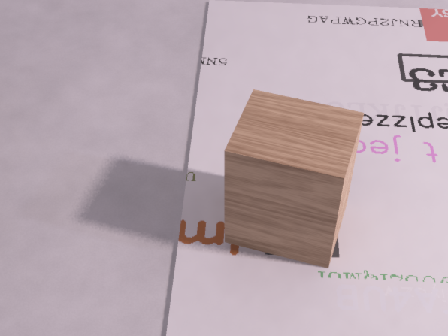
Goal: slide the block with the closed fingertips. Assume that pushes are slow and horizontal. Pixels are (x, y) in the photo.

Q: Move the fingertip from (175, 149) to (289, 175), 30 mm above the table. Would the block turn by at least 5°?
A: Yes
